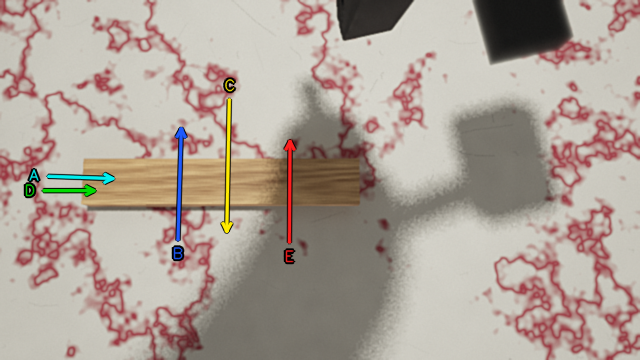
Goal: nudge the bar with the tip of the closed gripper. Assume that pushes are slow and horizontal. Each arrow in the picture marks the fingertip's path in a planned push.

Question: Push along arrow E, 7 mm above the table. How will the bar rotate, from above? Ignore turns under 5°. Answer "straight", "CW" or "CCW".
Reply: CCW
